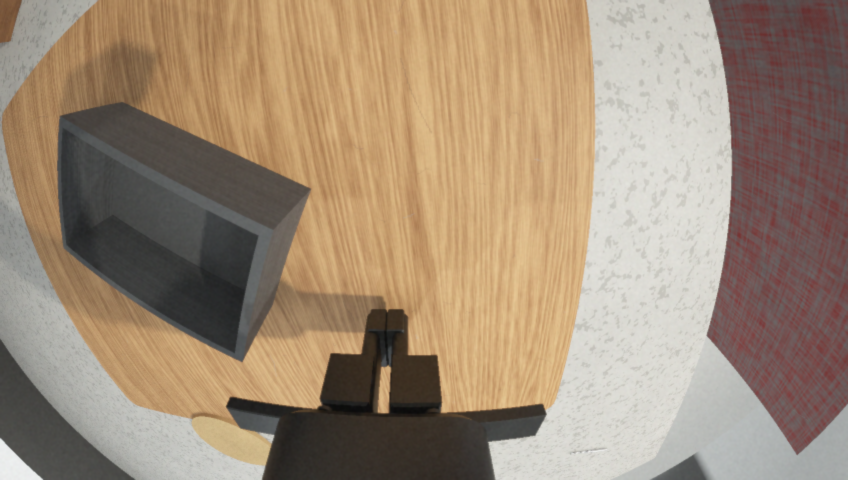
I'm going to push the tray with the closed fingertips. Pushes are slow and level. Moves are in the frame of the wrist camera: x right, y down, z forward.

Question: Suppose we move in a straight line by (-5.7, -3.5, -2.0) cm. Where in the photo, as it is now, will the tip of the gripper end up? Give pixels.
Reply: (254, 254)

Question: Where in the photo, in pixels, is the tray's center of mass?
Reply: (167, 216)

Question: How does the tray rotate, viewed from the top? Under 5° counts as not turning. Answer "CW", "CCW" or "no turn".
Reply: no turn
